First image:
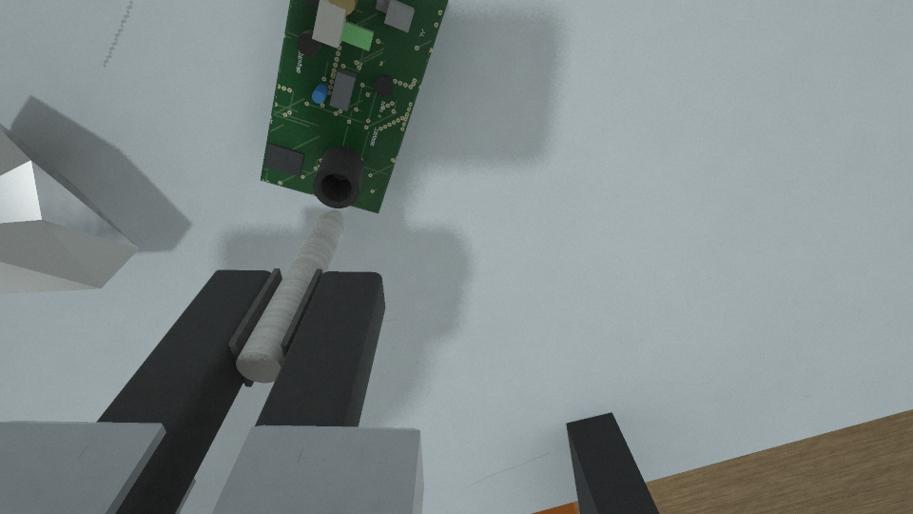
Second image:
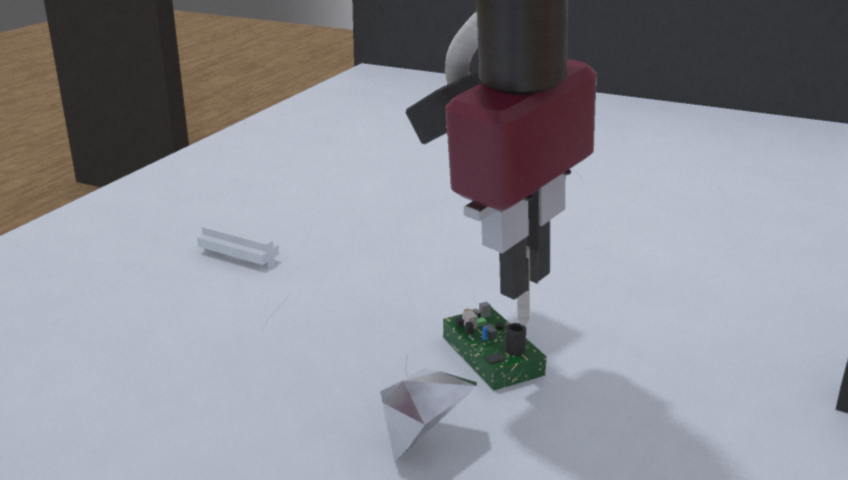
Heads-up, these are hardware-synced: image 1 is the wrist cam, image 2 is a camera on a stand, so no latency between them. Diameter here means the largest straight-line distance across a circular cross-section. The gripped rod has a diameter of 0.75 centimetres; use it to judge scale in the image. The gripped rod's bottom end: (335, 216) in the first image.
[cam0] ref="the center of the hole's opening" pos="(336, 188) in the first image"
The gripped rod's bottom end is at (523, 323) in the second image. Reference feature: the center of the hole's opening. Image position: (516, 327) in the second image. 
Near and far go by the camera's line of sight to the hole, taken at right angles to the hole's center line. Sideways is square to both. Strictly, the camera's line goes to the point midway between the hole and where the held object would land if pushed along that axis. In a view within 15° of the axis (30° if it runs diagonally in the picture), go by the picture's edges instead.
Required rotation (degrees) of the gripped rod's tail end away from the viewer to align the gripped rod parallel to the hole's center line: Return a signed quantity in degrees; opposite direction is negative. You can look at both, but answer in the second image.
+6

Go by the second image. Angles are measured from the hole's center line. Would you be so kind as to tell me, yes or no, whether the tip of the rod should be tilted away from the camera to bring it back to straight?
No

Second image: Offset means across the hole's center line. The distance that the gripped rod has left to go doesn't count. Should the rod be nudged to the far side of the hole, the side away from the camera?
Yes

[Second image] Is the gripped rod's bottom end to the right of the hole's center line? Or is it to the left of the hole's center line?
right

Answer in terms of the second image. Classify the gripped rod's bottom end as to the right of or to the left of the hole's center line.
right
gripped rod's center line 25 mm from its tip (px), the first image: (306, 273)
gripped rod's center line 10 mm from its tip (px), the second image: (523, 309)
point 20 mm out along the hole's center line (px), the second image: (518, 298)
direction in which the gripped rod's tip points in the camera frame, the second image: [0.07, 0.85, 0.52]
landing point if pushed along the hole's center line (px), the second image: (523, 331)
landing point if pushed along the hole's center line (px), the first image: (337, 207)

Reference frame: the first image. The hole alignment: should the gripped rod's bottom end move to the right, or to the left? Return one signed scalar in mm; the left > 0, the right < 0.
+2

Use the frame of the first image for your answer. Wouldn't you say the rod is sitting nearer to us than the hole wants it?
No

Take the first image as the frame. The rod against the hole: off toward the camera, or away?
away
